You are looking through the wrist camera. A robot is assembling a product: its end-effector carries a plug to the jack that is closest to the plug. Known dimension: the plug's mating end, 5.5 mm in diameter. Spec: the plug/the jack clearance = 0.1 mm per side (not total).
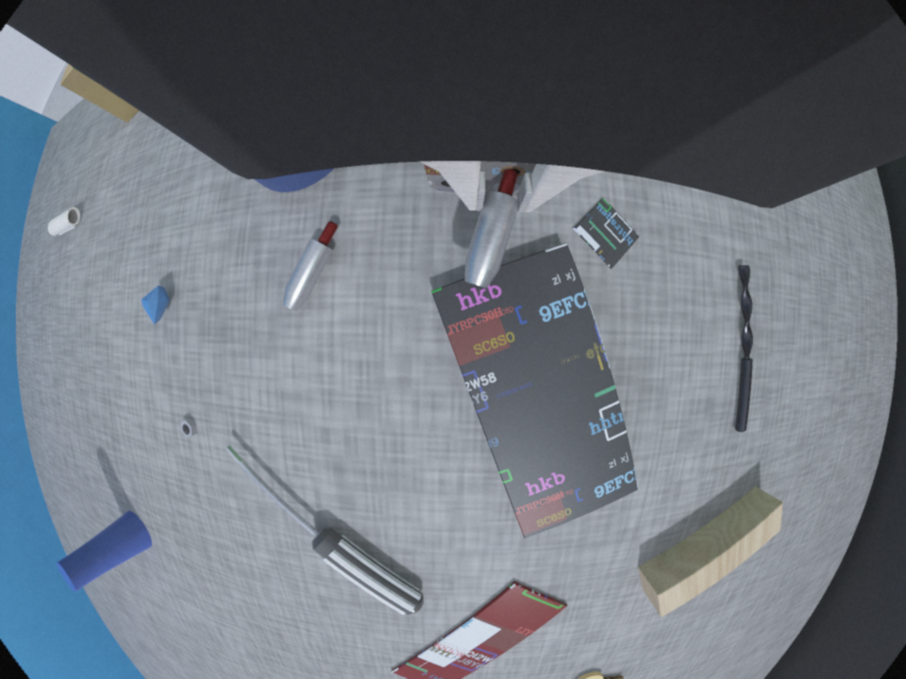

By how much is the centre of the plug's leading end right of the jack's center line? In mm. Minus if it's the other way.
0

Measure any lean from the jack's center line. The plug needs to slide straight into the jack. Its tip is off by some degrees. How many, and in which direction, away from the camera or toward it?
4 degrees, toward the camera.

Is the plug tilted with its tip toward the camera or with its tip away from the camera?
It's tilted 4° with its tip toward the camera.

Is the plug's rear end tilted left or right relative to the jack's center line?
Left

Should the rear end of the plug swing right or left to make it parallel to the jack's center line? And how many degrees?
14° right

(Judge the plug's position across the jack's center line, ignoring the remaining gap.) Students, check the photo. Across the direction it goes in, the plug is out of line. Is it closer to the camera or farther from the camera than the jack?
Closer
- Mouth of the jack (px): (512, 171)
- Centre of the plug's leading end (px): (511, 171)
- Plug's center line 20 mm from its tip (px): (495, 221)
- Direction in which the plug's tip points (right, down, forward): [0.30, -0.94, -0.13]
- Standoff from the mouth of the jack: 1 mm
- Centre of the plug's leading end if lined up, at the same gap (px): (512, 173)
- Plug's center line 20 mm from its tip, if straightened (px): (509, 223)
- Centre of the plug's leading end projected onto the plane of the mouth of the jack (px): (511, 169)
